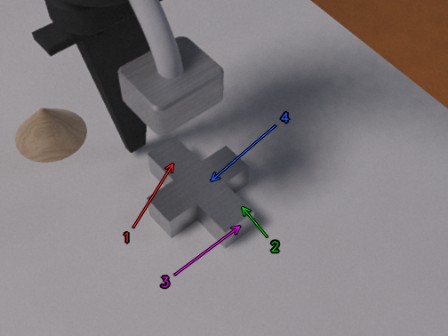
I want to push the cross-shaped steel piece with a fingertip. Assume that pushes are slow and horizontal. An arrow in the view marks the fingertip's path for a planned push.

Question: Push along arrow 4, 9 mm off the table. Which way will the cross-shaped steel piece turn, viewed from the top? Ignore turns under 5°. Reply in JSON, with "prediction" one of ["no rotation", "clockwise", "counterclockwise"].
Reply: {"prediction": "no rotation"}
